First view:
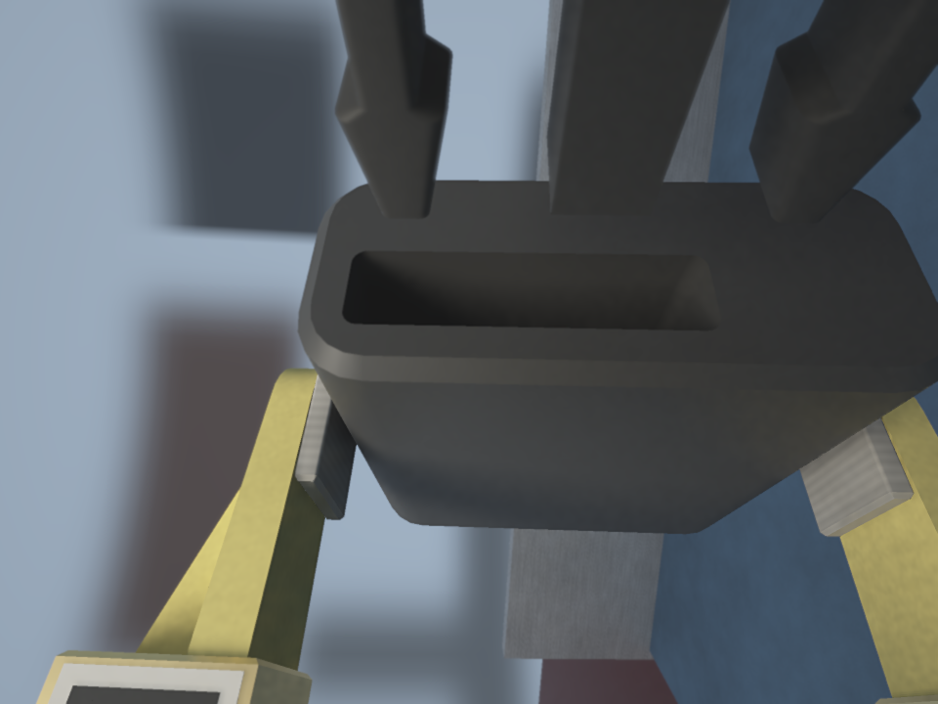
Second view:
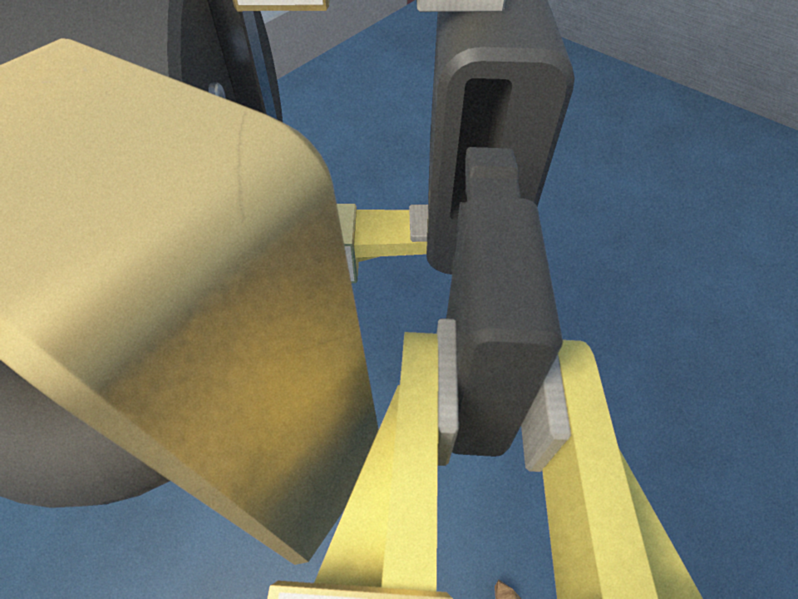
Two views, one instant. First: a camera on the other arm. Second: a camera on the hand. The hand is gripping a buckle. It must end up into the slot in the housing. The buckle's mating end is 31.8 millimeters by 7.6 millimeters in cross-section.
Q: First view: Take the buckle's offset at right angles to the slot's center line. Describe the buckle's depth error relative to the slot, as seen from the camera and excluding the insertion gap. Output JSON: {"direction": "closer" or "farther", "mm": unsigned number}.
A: {"direction": "farther", "mm": 0.8}
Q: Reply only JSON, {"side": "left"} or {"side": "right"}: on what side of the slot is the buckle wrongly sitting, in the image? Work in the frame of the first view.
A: {"side": "right"}
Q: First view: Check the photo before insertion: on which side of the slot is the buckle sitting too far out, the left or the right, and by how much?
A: The right, 3.6 mm
